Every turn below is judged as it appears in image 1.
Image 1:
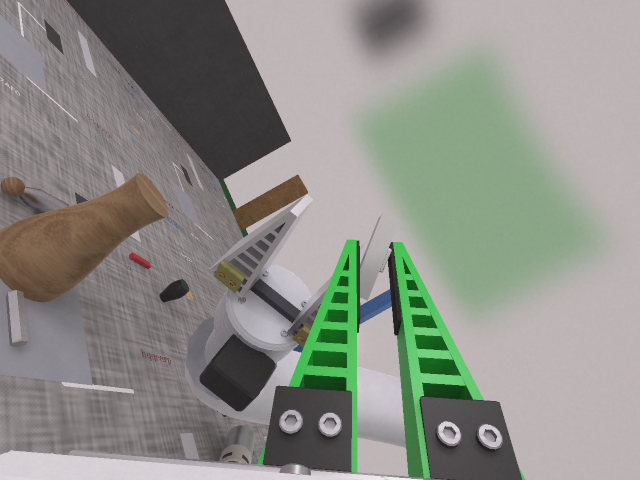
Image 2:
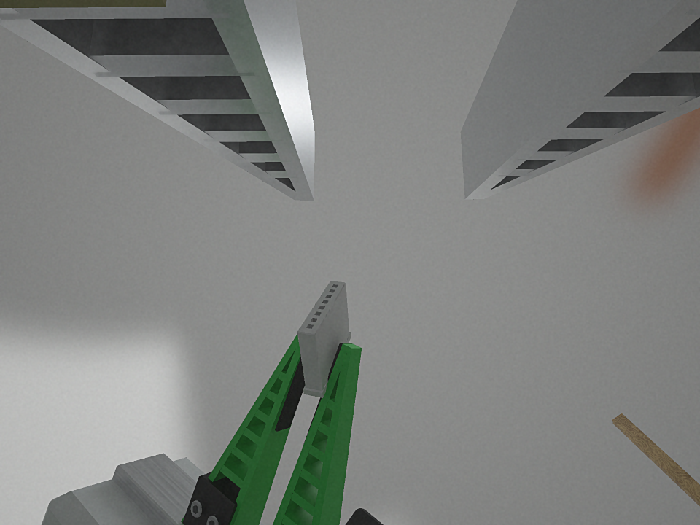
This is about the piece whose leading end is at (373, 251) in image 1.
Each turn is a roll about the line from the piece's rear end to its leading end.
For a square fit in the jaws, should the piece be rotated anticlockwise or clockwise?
anticlockwise

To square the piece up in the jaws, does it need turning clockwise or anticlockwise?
anticlockwise
